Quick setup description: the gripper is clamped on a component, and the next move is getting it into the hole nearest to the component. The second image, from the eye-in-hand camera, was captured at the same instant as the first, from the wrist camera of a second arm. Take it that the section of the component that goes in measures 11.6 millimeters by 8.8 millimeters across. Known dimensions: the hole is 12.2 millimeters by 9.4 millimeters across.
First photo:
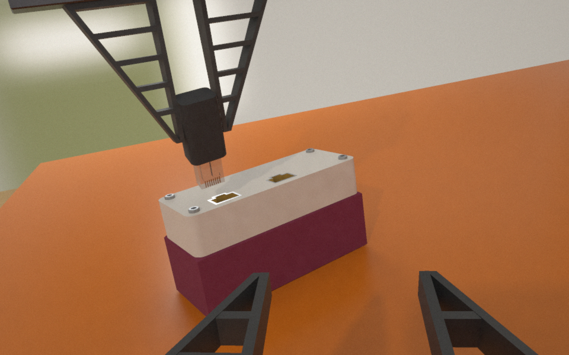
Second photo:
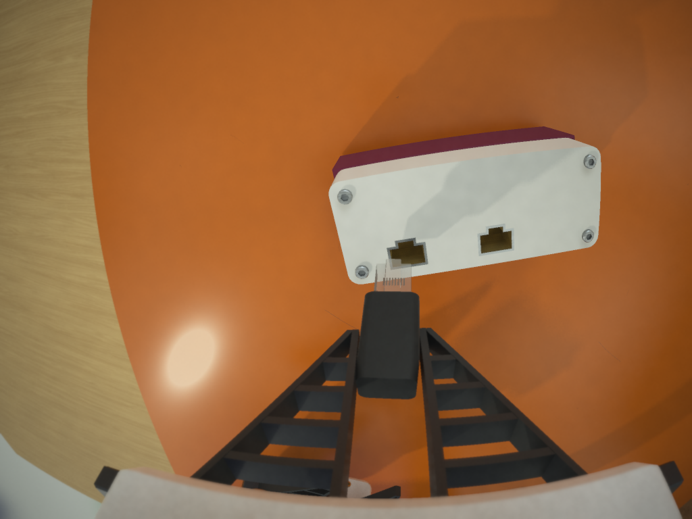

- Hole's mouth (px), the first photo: [224, 197]
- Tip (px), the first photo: [210, 182]
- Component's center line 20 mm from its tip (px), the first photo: [204, 145]
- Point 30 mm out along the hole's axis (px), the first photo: [212, 137]
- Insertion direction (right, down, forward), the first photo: [0.14, 0.94, 0.30]
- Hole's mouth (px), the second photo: [407, 256]
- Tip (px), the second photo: [393, 270]
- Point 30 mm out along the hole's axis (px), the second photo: [414, 301]
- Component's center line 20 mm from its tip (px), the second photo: [391, 317]
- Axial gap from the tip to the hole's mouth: 9.5 mm
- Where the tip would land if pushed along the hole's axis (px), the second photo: [393, 257]
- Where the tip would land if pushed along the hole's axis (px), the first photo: [214, 201]

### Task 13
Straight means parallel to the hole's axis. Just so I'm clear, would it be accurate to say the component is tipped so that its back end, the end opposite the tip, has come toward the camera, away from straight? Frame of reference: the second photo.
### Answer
No

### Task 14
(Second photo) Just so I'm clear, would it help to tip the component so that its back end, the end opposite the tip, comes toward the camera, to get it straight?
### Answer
Yes

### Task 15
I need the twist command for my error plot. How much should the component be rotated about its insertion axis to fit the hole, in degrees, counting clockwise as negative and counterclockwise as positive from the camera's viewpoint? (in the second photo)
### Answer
8°

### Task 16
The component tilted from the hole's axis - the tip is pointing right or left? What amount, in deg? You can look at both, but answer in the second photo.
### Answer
Right, 5°

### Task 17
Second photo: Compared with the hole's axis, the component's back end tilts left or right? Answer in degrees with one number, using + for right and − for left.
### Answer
-5
